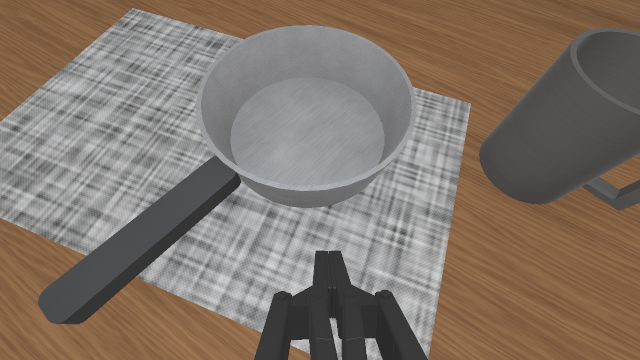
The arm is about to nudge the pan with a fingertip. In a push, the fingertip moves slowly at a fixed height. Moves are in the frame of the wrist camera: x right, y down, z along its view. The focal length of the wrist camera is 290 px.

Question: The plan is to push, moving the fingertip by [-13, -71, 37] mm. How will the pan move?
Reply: It slides along with almost no turn.

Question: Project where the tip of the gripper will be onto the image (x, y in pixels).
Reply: [307, 148]
